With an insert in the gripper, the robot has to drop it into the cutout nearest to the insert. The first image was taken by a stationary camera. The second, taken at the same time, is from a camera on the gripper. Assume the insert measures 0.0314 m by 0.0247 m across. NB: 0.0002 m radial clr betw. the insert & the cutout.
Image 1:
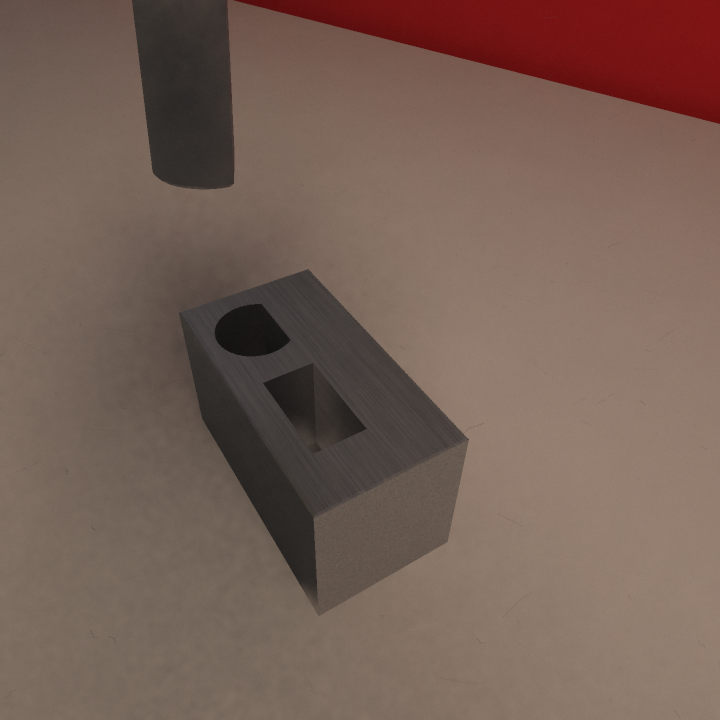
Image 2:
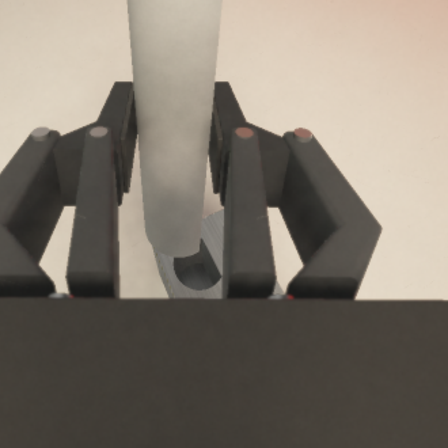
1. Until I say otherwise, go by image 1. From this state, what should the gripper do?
Tilt the insert's top 4° to the left and 8° nearer to the camera, pivoting on its tip. Roll it 24° anticlockwise, as seen from its top. Shift the insert 10 mm to the right and 7 mm further from the camera. Then slide it straight in.
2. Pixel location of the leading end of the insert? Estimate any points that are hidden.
[205, 172]
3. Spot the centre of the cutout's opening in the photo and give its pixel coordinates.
[255, 329]
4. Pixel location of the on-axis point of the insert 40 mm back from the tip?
[194, 30]
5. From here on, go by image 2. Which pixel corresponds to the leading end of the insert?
[178, 226]
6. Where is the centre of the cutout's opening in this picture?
[198, 263]
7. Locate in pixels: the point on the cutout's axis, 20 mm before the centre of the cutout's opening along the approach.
[198, 251]
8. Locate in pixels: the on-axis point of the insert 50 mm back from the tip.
[180, 154]
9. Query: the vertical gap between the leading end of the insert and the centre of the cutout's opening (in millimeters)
72 mm
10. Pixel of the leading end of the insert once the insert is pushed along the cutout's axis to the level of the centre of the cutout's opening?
[184, 276]
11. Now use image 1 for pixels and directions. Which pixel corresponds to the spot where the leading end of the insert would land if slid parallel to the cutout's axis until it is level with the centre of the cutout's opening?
[231, 344]
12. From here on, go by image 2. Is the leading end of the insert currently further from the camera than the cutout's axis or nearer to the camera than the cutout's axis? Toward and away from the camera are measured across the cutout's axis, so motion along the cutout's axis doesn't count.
nearer
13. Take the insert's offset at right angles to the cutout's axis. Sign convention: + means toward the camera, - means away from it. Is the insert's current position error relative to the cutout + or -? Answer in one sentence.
The error is +.
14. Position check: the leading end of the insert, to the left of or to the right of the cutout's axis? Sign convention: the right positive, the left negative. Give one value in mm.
-9
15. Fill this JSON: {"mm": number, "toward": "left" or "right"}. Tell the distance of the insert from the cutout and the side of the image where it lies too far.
{"mm": 9, "toward": "left"}
